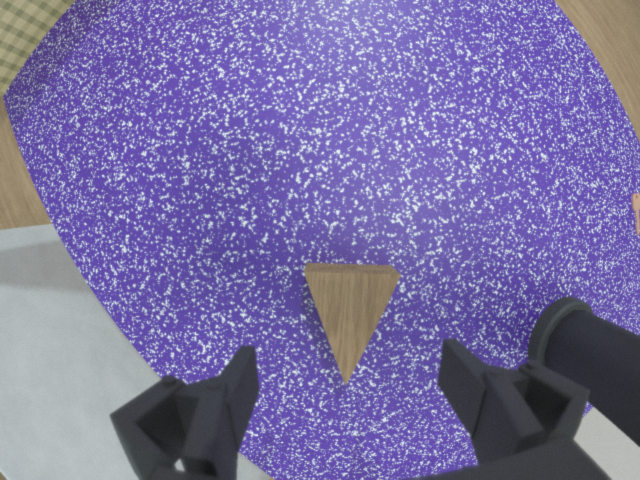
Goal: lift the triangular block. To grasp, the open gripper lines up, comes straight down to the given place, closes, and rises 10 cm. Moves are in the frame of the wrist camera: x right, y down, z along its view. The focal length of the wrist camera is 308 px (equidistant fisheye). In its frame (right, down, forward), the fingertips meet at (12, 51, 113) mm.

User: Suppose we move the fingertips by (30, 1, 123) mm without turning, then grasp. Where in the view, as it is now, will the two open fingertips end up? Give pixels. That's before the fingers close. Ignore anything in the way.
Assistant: (326, 307) and (418, 303)

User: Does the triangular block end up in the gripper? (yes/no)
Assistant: no

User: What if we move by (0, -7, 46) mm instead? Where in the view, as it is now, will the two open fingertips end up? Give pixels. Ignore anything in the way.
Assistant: (273, 324) and (410, 320)

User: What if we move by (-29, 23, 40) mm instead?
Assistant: (222, 374) and (357, 376)

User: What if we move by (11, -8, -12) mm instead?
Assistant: (281, 363) and (479, 350)

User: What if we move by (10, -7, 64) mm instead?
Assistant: (294, 315) and (417, 311)

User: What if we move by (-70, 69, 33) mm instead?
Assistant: (166, 435) and (283, 450)

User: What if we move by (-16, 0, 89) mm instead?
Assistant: (259, 315) and (368, 314)

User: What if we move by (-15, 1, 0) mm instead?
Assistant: (221, 368) and (405, 367)

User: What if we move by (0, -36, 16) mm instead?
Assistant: (261, 275) and (432, 271)
